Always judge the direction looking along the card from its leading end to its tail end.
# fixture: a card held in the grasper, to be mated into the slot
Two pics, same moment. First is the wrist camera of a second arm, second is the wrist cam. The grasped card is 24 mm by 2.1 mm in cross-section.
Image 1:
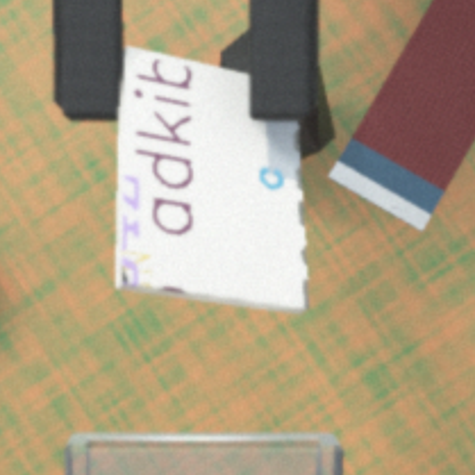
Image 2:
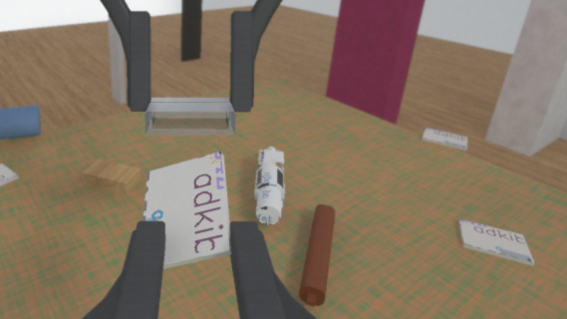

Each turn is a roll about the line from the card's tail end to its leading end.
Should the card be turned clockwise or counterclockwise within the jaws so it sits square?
Counterclockwise
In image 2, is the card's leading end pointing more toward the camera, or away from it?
Away
